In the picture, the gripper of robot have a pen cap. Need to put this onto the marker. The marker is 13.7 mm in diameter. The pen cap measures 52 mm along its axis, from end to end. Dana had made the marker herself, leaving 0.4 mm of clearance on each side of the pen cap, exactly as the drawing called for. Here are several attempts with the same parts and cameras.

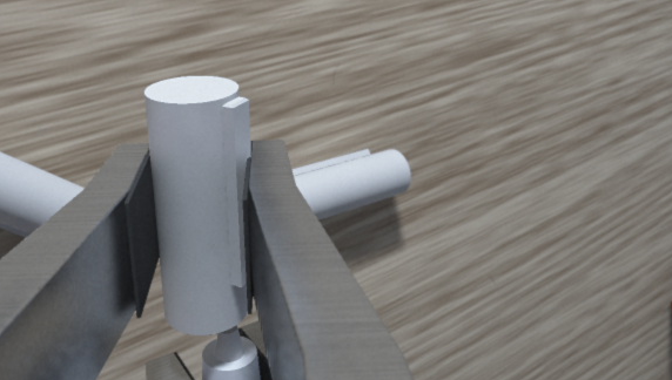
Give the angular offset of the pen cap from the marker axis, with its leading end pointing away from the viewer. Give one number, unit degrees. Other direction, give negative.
0
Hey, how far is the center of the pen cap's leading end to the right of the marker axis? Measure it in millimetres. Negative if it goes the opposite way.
-4.4
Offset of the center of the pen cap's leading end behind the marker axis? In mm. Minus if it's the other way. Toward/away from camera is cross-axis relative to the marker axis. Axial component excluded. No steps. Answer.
+1.2
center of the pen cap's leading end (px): (207, 310)
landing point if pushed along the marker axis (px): (208, 326)
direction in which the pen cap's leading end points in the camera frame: [0.01, 0.94, 0.33]
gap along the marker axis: 4.4 mm

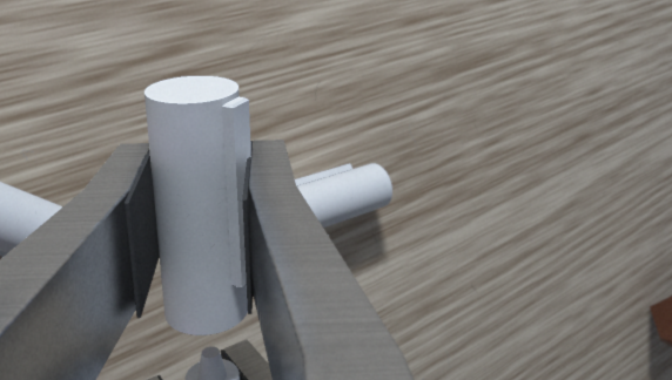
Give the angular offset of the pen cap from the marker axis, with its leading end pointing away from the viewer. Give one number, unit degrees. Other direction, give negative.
0
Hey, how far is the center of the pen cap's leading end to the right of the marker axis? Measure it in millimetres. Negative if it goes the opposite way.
-0.1
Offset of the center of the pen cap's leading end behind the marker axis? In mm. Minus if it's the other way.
-0.3
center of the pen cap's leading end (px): (207, 310)
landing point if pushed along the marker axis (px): (209, 352)
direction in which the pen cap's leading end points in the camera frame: [0.01, 0.94, 0.33]
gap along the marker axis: 11.4 mm

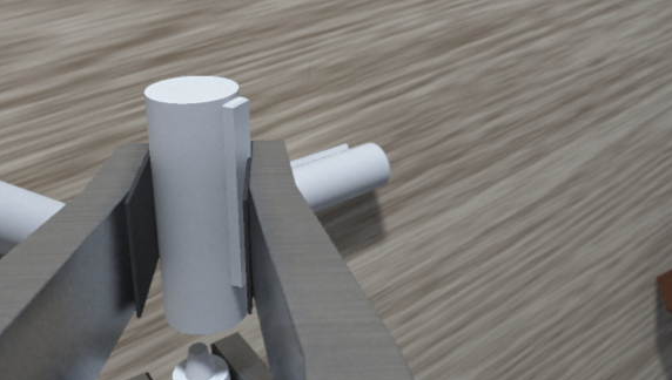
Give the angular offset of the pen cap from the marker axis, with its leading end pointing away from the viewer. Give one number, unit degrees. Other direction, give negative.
-2
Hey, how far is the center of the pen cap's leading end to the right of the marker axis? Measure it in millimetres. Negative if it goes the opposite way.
+3.0
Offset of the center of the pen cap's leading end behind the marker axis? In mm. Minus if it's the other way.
+3.5
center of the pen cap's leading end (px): (207, 310)
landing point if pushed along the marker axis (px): (209, 336)
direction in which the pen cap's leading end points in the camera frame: [0.01, 0.94, 0.33]
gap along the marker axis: 7.1 mm

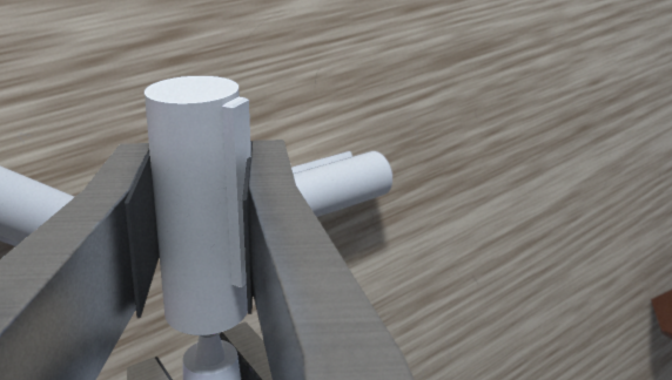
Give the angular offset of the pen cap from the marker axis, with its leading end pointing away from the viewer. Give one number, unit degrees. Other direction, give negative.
0
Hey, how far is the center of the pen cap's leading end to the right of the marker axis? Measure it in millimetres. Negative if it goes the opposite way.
0.0
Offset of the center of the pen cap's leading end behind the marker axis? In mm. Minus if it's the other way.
0.0
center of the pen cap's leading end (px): (207, 310)
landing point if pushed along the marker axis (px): (208, 332)
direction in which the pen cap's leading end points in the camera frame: [0.01, 0.94, 0.33]
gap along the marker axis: 5.8 mm

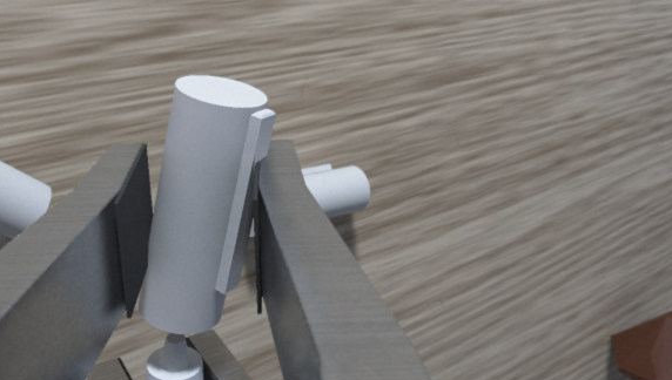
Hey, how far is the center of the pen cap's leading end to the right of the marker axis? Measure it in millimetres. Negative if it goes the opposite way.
+0.8
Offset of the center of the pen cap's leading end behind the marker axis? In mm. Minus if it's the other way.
+2.1
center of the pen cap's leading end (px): (180, 309)
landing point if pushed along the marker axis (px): (179, 331)
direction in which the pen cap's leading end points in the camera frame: [-0.21, 0.93, 0.30]
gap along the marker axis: 5.9 mm

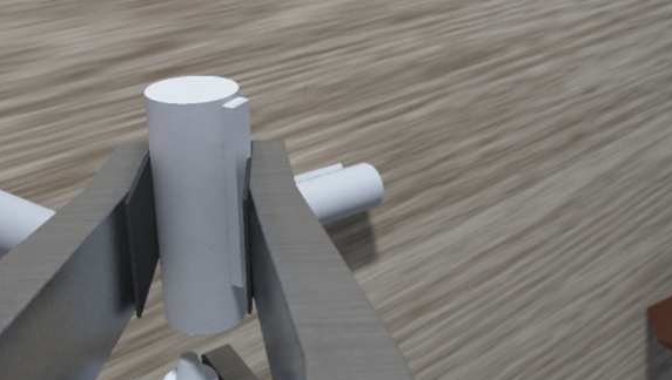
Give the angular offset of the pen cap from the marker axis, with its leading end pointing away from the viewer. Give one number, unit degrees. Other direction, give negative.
0
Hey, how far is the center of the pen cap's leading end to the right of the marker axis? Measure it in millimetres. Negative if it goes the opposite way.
+4.8
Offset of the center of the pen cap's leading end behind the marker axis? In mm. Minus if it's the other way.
+3.5
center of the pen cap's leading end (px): (207, 310)
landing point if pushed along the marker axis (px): (209, 344)
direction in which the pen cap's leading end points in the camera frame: [0.01, 0.94, 0.33]
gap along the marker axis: 9.1 mm

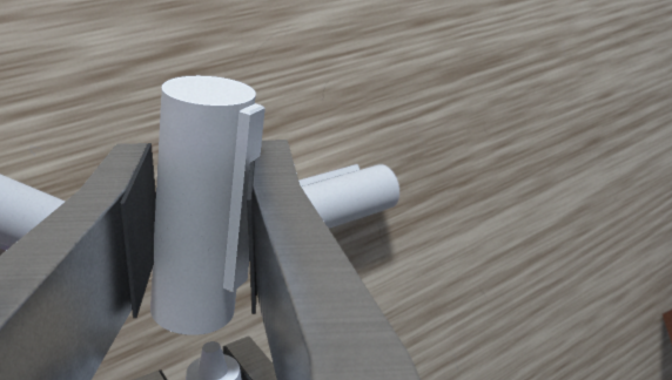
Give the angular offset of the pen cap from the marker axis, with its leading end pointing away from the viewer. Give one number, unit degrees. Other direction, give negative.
+2
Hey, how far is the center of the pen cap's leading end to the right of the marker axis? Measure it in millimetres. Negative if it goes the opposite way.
-3.6
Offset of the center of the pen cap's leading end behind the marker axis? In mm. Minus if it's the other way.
-0.2
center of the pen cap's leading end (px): (192, 309)
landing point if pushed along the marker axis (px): (195, 349)
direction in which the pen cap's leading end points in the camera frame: [-0.12, 0.94, 0.33]
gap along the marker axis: 10.5 mm

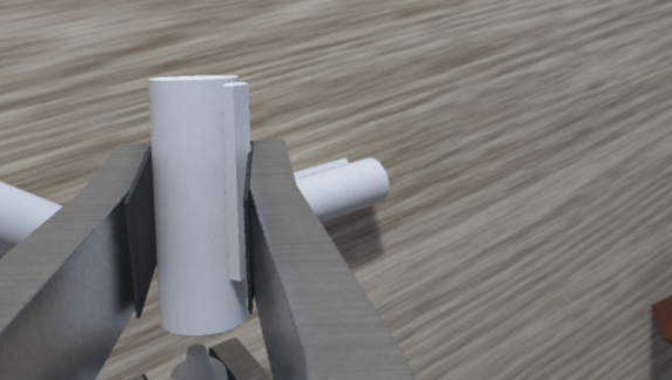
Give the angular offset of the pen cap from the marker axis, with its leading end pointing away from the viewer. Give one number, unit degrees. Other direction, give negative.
-14
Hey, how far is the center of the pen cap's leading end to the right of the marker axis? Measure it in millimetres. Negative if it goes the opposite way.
+2.1
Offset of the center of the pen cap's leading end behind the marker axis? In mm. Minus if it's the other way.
-1.3
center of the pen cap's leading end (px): (203, 319)
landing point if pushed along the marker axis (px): (206, 352)
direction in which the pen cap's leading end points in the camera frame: [0.03, 1.00, 0.10]
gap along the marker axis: 8.5 mm
